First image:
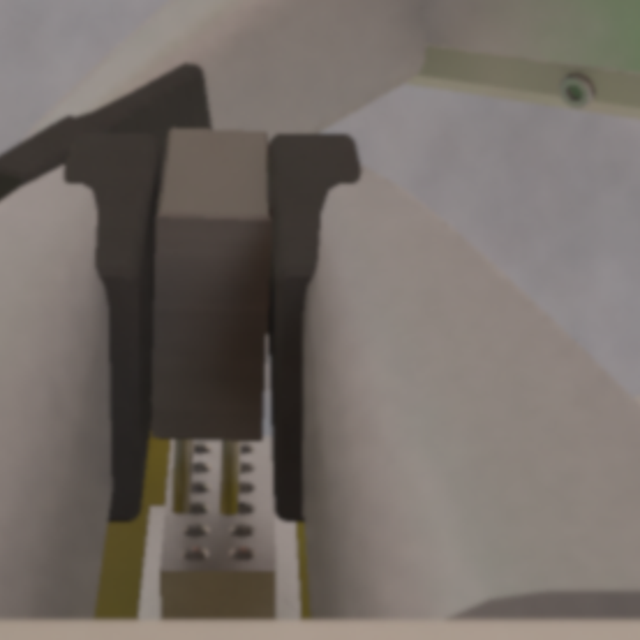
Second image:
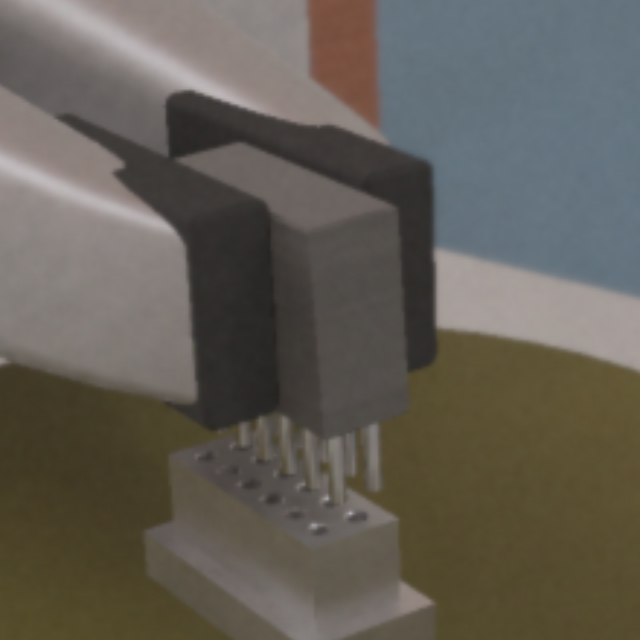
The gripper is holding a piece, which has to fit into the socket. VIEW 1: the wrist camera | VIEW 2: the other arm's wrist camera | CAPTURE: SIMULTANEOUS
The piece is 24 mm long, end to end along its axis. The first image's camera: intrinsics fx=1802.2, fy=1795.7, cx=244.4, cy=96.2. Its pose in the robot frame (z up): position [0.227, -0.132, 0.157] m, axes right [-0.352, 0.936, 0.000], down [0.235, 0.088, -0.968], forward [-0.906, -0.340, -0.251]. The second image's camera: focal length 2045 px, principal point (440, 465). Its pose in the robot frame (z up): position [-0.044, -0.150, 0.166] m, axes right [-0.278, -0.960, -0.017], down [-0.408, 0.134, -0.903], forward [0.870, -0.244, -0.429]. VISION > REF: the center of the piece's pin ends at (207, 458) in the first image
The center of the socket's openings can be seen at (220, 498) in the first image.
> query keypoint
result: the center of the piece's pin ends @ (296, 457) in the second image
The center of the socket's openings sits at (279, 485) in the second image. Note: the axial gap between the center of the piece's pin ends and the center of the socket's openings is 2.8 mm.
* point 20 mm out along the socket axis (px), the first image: (219, 255)
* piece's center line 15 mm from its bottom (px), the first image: (213, 278)
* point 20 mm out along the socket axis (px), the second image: (266, 258)
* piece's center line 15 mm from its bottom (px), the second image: (281, 288)
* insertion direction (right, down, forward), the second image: [0.02, 0.90, 0.43]
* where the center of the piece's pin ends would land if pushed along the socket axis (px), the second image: (298, 487)
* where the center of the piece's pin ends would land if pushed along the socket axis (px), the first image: (207, 490)

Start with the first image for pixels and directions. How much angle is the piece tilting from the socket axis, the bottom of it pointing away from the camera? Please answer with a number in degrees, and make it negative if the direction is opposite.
0

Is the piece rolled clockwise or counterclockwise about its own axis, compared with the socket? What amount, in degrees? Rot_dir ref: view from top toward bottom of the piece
0°

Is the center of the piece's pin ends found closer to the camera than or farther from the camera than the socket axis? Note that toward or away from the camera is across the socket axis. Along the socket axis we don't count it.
farther

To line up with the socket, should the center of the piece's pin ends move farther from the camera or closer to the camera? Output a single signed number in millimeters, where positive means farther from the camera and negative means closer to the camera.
-1

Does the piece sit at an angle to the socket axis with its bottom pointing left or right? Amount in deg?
2° left

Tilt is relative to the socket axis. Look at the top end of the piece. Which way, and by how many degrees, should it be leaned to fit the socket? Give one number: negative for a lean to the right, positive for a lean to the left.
+2°

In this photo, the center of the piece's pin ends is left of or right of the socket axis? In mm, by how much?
1 mm left

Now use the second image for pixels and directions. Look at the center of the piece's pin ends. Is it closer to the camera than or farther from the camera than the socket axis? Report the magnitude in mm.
1 mm closer

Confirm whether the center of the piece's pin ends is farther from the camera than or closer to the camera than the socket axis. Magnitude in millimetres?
1 mm closer
